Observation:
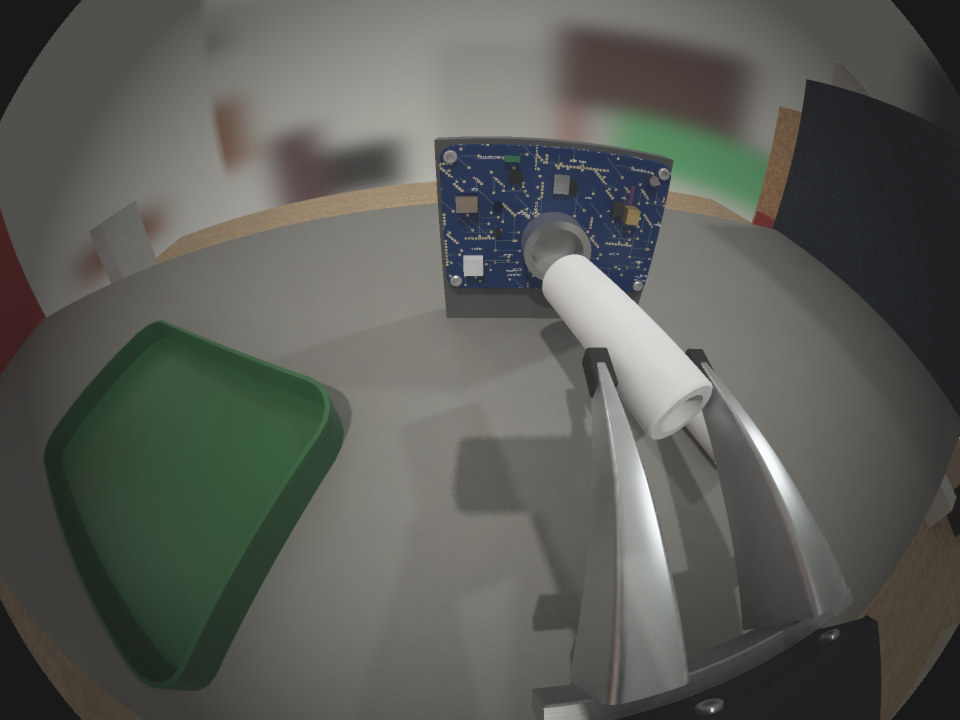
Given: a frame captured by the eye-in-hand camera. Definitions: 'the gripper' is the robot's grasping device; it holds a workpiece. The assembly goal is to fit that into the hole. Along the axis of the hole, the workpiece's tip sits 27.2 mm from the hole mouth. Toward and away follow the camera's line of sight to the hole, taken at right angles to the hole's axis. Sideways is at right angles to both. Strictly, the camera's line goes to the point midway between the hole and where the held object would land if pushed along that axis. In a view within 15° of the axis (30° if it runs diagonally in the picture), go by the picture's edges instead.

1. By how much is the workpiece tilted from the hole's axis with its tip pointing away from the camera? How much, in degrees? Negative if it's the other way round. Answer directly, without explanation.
-8.7

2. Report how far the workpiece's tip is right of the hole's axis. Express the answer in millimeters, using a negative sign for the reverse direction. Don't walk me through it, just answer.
-0.3

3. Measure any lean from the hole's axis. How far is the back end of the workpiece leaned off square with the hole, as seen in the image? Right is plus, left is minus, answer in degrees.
15.3°
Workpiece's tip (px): [568, 280]
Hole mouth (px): [558, 253]
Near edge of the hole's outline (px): [548, 231]
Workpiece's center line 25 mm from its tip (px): [598, 313]
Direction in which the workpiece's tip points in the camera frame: [-0.30, -0.66, 0.69]
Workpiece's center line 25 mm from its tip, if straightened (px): [581, 313]
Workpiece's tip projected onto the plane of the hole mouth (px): [557, 253]
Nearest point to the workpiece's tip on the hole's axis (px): [569, 280]
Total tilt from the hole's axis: 17.5°
